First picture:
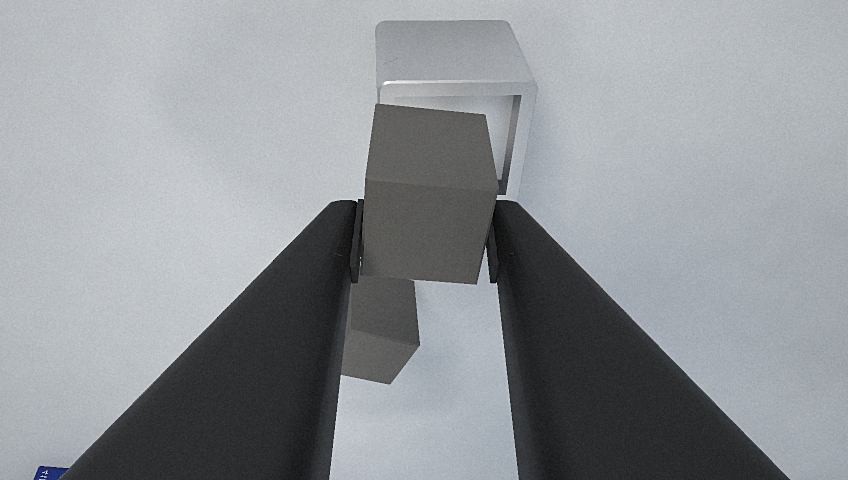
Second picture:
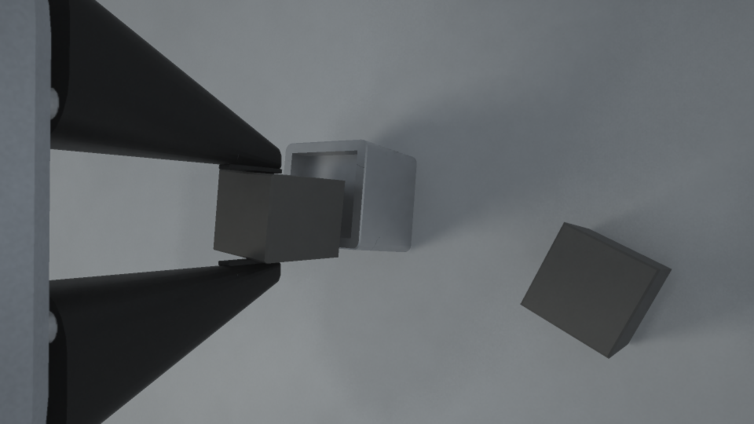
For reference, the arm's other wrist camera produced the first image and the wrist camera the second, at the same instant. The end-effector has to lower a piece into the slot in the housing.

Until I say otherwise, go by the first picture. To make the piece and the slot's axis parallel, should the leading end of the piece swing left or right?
Left
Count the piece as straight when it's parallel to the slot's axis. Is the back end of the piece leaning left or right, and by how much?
Left, 4°
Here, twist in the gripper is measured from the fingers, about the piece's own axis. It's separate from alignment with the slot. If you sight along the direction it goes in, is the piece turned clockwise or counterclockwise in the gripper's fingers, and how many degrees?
Clockwise, 6 degrees
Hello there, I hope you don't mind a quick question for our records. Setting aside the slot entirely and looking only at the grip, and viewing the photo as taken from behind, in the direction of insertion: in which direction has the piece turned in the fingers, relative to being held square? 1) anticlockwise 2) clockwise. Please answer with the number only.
2
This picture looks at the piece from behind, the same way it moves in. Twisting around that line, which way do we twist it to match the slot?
Counterclockwise.
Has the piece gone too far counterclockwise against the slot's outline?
No
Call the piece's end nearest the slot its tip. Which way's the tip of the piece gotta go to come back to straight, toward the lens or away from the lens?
Toward
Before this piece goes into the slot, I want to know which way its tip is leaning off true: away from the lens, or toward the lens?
Away from the lens
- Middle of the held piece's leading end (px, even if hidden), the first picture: (424, 155)
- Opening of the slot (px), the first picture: (454, 149)
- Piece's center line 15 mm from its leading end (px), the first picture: (424, 194)
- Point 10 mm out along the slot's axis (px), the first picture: (460, 177)
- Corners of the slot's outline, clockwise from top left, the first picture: (394, 96), (521, 95), (505, 194), (395, 197)
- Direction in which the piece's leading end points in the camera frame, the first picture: [0.00, -0.63, 0.78]
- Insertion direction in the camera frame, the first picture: [-0.08, -0.68, 0.73]
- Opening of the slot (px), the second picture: (320, 193)
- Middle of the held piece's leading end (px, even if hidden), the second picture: (315, 214)
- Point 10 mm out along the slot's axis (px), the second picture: (298, 189)
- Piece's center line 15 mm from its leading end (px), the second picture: (278, 214)
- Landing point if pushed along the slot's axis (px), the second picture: (318, 215)
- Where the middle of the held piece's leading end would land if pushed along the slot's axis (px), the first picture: (424, 151)
